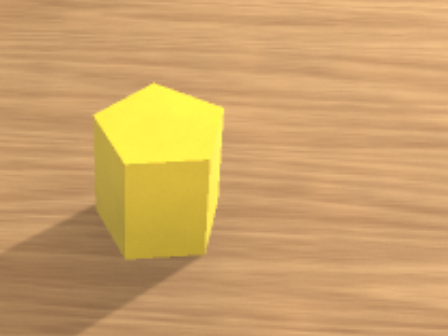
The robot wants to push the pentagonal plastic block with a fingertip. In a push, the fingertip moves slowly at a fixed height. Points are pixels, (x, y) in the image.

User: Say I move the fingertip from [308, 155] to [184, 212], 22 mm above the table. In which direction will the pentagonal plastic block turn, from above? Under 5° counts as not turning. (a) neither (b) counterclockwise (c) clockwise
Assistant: c
